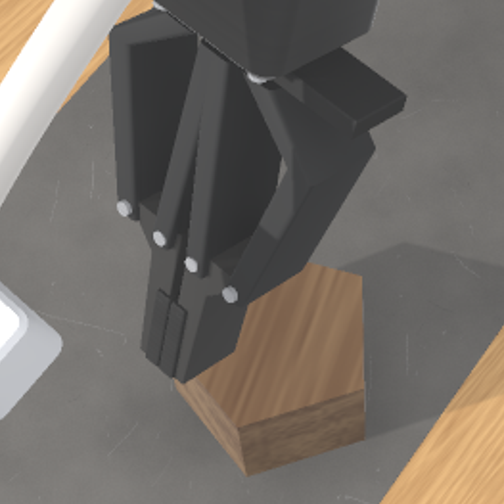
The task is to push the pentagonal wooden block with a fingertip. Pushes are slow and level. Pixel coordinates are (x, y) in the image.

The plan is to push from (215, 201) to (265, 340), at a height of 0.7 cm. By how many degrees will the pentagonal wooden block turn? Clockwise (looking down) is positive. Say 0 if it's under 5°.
0
